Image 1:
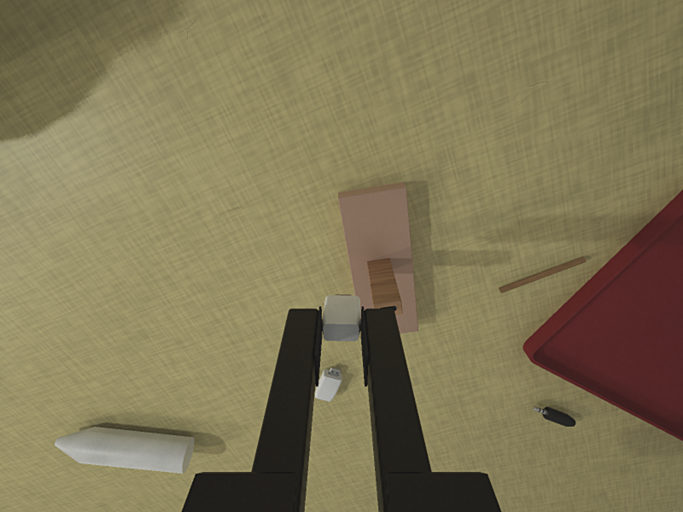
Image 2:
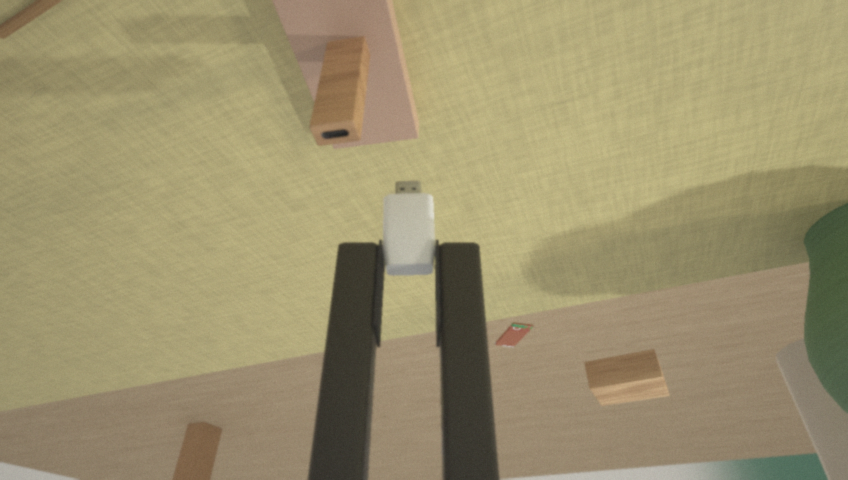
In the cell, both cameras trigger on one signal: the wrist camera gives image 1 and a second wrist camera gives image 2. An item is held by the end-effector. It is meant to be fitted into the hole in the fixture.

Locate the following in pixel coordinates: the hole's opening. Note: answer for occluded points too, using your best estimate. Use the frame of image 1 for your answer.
[387, 309]

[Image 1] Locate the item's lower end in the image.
[343, 296]

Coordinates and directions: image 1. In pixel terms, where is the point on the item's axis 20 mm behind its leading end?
[341, 318]

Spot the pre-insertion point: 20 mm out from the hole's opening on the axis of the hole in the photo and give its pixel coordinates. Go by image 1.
[393, 335]

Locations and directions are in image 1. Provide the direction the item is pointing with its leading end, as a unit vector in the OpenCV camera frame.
[0.03, -0.33, 0.94]

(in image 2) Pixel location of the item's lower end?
[408, 182]

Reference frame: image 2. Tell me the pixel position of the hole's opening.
[335, 134]

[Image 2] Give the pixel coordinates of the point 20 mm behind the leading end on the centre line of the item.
[409, 236]

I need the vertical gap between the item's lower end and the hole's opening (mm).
8.2 mm

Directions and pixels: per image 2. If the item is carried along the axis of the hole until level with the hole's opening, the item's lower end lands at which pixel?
[408, 164]

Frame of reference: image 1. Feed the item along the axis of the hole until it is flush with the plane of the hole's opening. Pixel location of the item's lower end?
[343, 287]

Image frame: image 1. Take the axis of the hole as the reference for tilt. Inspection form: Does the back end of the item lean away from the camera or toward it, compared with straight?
The back end leans 7° toward the camera.

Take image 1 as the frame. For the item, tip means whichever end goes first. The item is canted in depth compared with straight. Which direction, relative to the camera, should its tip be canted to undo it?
Toward the camera

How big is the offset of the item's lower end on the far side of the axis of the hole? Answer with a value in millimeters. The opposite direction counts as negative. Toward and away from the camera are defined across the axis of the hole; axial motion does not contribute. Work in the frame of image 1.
-15.6

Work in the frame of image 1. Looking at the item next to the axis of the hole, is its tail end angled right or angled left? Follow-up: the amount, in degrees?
left, 1 degree

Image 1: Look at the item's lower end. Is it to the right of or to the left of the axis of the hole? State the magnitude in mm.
left, 20.5 mm

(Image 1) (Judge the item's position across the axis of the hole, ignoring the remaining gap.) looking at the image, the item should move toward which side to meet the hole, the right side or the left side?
the right side

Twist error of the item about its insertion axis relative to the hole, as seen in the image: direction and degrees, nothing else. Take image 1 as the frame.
clockwise 9°

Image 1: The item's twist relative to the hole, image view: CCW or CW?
CW

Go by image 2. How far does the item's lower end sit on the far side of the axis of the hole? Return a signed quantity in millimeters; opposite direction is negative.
9.4

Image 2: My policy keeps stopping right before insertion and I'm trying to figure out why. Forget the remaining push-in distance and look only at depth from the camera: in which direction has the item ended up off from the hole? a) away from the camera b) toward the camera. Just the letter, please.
a

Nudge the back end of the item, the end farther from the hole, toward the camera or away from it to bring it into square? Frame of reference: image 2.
Toward the camera

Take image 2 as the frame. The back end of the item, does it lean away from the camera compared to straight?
Yes

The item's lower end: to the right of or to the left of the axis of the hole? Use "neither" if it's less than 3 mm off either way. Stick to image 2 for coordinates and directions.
right

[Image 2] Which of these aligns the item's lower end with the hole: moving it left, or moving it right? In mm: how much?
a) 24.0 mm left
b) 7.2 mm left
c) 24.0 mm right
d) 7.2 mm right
a
